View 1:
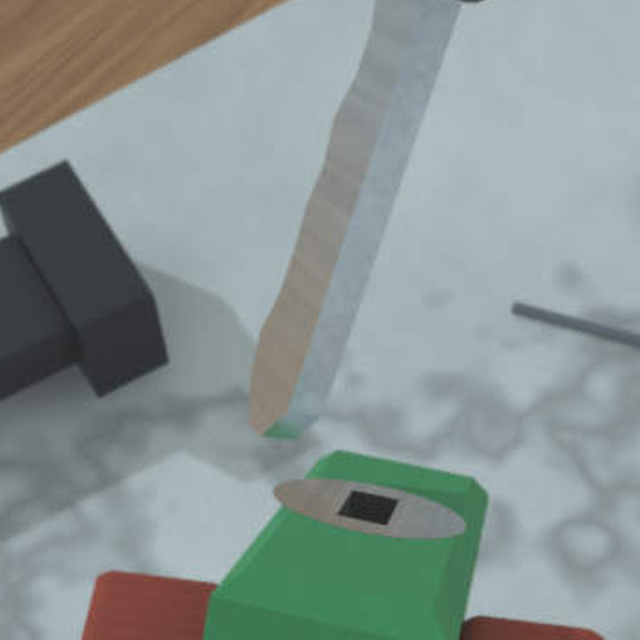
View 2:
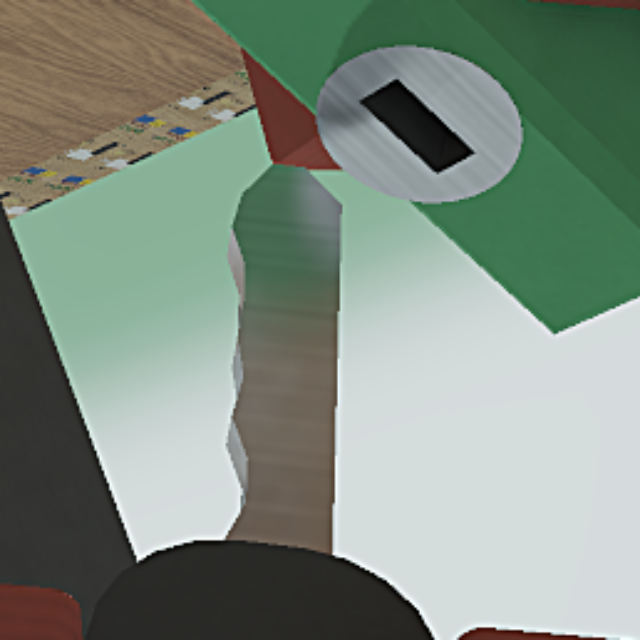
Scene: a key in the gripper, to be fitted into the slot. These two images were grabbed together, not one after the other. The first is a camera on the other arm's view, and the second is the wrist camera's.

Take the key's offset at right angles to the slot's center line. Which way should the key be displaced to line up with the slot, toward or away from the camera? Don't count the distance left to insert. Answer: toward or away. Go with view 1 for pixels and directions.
toward
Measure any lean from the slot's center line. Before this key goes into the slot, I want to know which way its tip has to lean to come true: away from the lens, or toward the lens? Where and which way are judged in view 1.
Toward the lens
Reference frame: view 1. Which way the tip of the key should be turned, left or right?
It should be turned to the right.
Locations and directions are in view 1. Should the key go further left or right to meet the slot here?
right
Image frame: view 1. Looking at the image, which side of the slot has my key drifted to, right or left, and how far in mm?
Left, 7 mm
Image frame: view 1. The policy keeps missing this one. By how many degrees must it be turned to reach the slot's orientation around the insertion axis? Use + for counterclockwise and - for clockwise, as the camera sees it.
-37.6°
